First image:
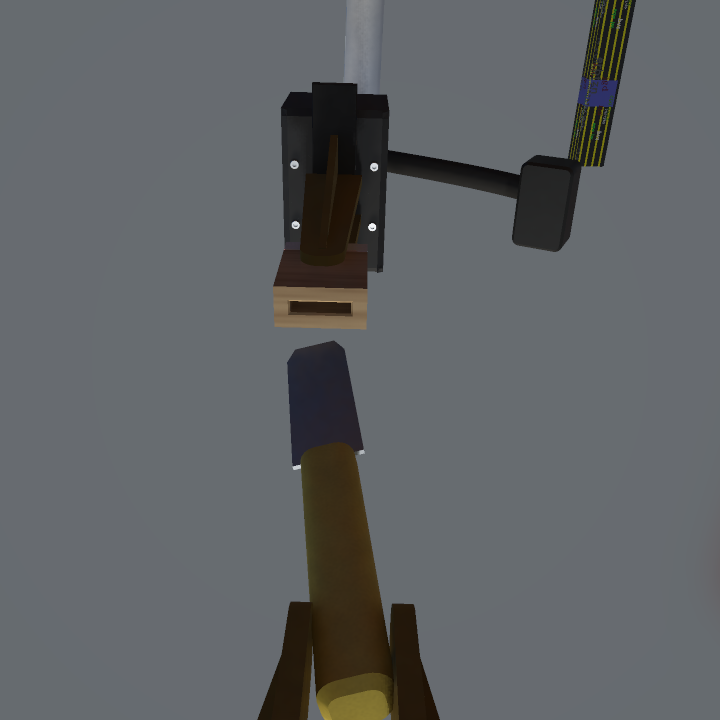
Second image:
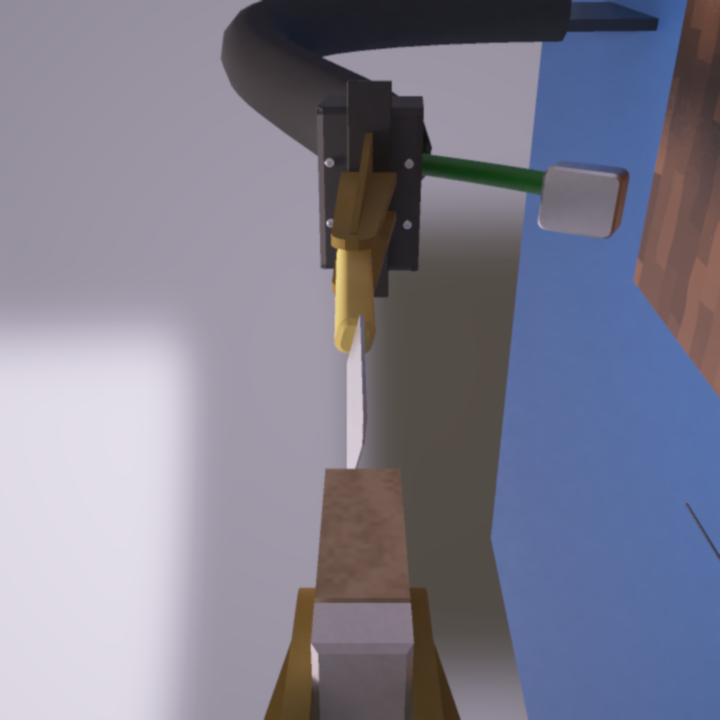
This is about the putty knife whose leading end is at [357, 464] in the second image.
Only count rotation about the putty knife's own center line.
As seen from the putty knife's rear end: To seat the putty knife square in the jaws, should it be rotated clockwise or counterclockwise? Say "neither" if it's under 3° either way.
Clockwise
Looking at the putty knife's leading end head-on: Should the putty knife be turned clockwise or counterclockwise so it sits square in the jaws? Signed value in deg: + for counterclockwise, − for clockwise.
13.0
